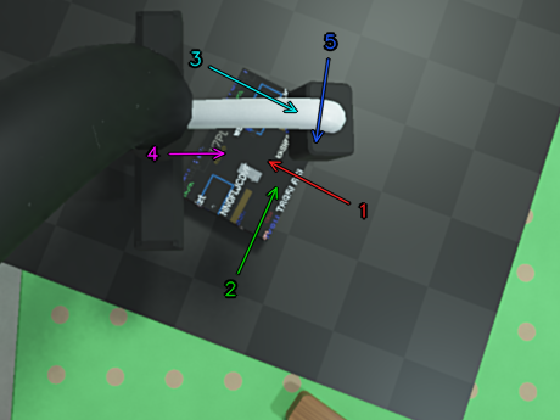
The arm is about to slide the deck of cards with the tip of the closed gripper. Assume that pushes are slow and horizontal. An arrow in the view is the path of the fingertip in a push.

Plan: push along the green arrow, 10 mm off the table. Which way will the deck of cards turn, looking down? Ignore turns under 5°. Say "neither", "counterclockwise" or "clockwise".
counterclockwise
